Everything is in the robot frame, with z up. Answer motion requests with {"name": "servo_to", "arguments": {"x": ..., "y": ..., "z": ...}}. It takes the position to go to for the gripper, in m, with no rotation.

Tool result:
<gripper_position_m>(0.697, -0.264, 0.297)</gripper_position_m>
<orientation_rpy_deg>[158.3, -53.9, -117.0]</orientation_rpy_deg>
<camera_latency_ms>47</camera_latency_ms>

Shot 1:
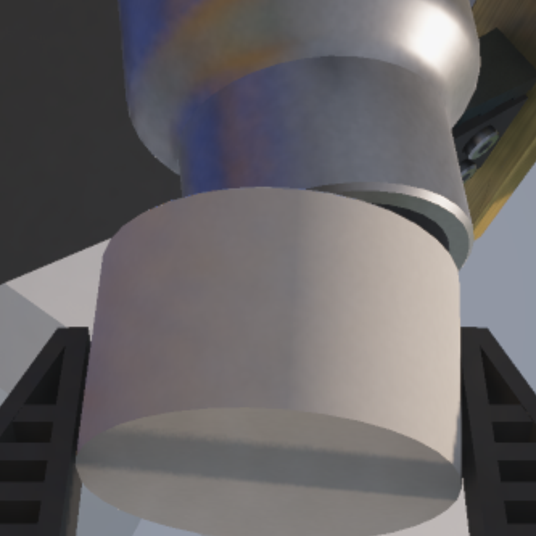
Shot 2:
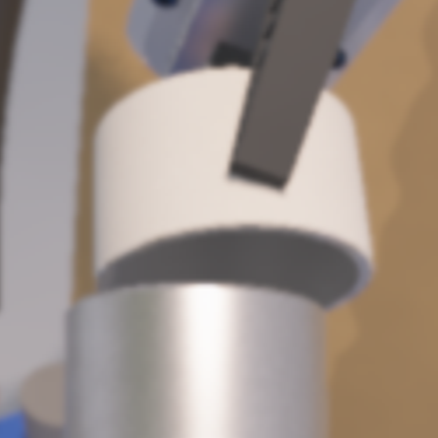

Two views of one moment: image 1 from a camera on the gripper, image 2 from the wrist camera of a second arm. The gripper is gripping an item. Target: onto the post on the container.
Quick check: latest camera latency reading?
47 ms
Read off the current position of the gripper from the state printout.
(0.697, -0.264, 0.297)
